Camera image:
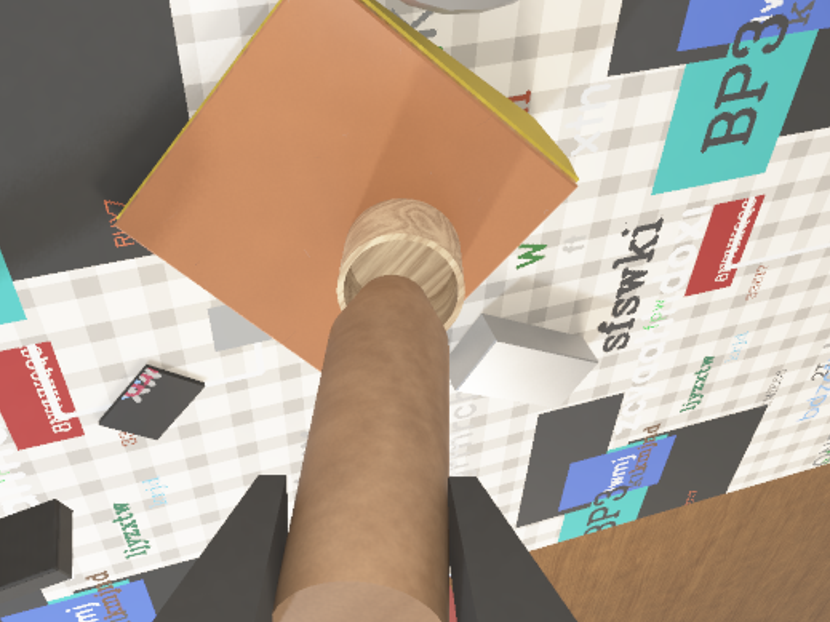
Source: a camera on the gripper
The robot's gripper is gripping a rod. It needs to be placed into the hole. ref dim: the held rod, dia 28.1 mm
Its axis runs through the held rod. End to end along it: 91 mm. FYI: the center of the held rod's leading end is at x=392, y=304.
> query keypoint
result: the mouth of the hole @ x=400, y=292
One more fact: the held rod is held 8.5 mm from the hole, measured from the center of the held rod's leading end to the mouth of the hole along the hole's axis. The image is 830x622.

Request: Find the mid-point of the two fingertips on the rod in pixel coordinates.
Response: x=367, y=504
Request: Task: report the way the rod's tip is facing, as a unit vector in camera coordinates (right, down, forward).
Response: [0.08, -0.50, 0.86]
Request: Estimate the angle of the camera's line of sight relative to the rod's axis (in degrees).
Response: 35 deg
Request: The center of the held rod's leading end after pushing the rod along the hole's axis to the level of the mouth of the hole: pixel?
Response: x=393, y=288
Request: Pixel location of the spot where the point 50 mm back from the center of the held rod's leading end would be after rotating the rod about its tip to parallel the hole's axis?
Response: x=385, y=426
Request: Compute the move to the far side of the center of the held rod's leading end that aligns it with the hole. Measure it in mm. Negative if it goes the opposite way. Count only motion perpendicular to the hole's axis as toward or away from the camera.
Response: 1.0
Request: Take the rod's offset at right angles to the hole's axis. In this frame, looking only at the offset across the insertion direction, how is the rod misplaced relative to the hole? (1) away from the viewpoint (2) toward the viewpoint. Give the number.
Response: 2
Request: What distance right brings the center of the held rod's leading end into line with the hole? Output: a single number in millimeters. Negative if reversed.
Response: 1.9
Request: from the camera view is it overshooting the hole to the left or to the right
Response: to the left
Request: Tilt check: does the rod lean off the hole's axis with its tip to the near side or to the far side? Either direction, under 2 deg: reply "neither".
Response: near side
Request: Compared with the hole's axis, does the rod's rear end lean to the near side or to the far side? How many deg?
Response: far side, 6 deg
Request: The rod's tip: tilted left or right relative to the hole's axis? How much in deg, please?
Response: right, 1 deg
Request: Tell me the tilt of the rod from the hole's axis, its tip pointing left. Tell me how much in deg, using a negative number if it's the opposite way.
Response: -1
